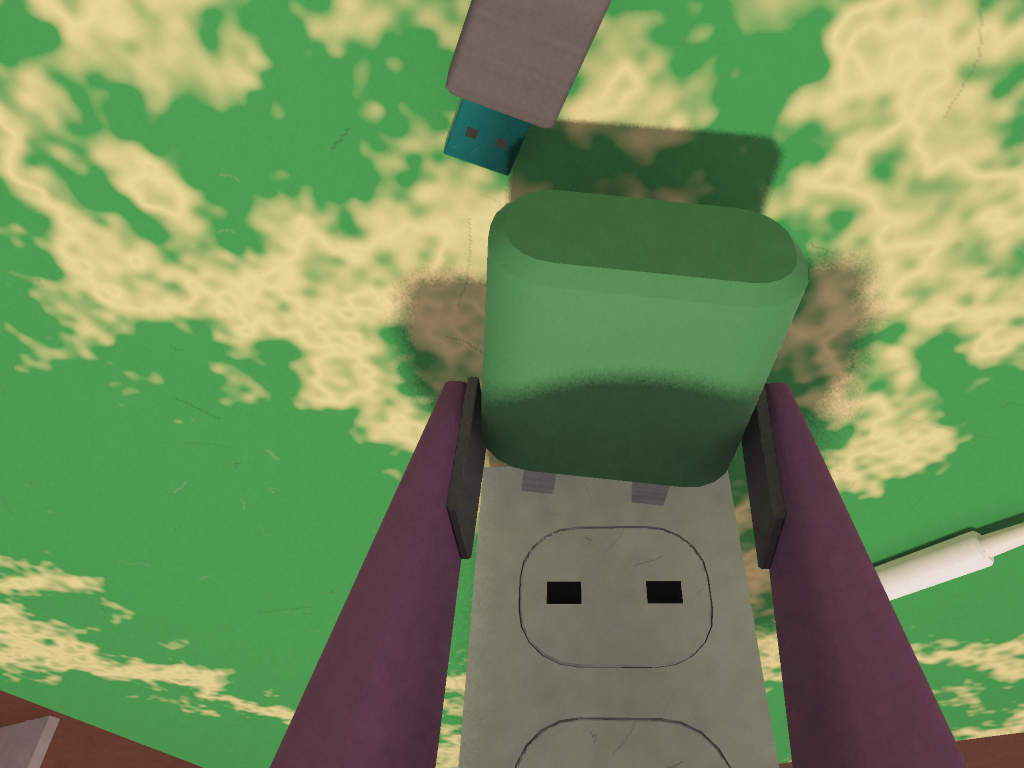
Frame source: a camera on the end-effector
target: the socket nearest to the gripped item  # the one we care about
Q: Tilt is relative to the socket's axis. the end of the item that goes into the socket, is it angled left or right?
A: left
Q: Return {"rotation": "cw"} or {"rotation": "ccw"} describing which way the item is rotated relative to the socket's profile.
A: {"rotation": "cw"}
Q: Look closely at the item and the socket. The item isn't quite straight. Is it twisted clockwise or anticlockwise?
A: clockwise
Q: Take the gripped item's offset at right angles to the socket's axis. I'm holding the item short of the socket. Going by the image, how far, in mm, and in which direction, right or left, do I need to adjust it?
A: 4 mm, right
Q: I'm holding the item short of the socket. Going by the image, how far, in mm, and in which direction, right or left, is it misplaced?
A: 4 mm, left
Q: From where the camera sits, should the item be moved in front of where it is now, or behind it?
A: in front
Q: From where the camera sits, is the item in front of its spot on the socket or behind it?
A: behind
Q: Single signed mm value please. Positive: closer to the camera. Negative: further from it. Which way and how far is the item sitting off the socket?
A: -7
